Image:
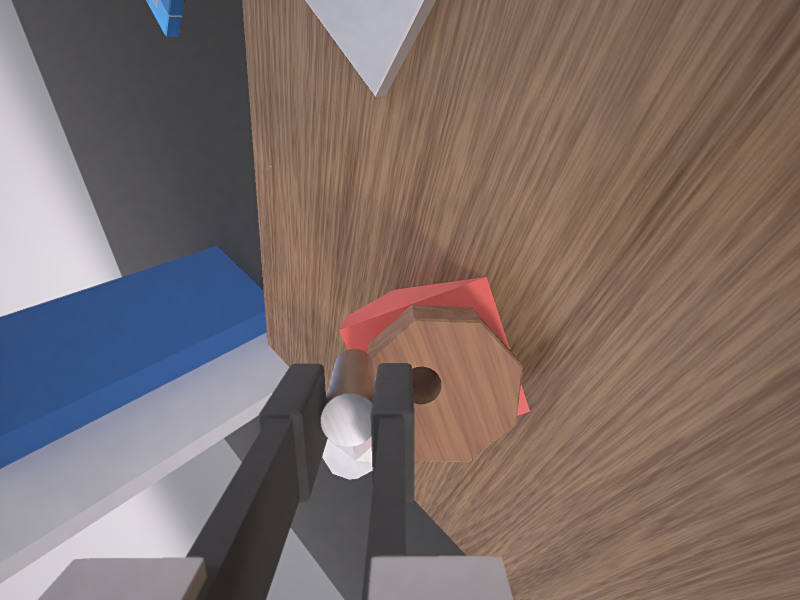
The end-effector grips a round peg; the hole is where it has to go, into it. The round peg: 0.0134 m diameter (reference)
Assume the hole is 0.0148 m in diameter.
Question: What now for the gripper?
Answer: Swing the round peg's tail end 5° to the left and 5° further from the camera, pivoting on its tip. Shift the round peg 23.4 mm to the right and 8.3 mm further from the camera. Then guide it straight in.
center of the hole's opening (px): (421, 385)
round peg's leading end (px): (354, 368)
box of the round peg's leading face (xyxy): [334, 348, 374, 387]
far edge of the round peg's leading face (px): (353, 387)
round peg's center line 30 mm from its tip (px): (350, 405)
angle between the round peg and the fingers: 9°
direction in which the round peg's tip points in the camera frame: [-0.09, -0.16, 0.98]
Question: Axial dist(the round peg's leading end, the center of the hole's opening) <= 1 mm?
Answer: no
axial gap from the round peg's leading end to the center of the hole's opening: 6.9 mm
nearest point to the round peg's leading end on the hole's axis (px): (422, 394)
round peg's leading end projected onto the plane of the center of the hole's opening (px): (356, 360)
